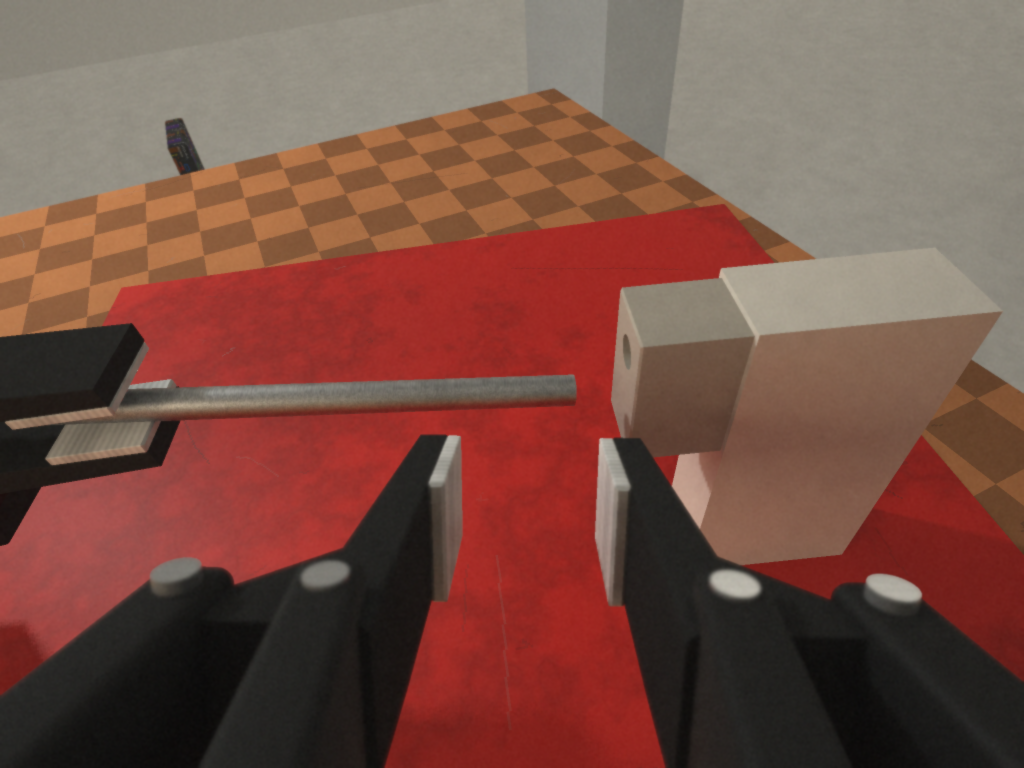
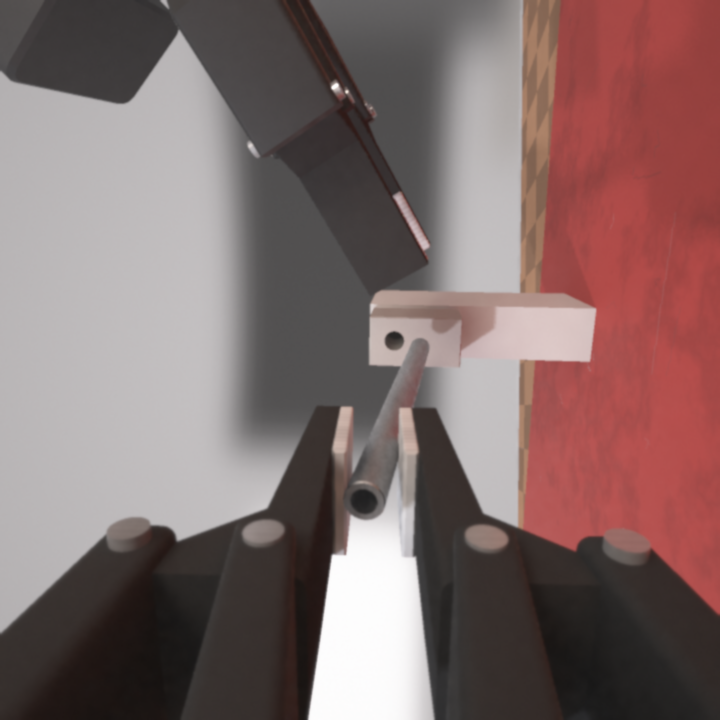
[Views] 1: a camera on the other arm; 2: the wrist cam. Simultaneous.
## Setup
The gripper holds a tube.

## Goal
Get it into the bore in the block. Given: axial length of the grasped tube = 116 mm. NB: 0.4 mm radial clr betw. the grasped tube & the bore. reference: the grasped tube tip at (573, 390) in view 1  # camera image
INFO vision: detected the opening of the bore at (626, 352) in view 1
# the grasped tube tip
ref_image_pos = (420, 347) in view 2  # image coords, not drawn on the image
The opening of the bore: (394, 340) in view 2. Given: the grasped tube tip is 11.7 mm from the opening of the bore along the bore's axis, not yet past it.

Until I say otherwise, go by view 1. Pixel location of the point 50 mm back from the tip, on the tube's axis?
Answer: (351, 397)

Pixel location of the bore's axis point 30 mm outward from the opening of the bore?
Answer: (490, 365)

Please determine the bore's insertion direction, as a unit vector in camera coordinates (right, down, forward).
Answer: [0.99, -0.10, 0.02]

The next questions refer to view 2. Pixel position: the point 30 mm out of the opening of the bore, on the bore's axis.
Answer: (391, 359)

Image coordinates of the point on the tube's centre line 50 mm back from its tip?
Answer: (405, 386)

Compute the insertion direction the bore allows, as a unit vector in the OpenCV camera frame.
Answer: [0.09, -0.25, 0.96]

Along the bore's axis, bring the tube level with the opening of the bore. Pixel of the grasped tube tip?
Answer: (419, 340)

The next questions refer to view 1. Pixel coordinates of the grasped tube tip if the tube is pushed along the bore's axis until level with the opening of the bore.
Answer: (623, 385)

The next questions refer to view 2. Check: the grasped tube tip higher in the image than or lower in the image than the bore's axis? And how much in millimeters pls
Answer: 0 mm

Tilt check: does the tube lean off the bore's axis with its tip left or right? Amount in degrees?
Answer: right, 5°

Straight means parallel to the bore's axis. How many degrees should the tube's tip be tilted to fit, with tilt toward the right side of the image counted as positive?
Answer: -5°

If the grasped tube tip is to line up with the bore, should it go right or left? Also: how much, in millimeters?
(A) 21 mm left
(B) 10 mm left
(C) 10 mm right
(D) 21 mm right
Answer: B

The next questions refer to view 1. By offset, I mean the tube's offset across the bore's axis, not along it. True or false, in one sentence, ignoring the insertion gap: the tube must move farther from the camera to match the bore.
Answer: False, it must not move farther from the camera.

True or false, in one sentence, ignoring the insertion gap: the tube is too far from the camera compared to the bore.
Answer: True, it is too far from the camera.
